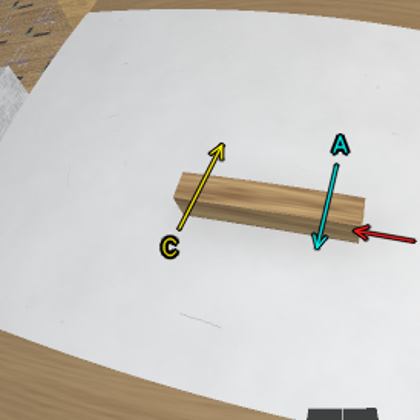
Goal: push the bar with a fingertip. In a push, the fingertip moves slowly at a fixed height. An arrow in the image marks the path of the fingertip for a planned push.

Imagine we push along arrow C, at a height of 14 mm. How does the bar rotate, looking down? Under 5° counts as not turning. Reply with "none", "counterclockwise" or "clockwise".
clockwise
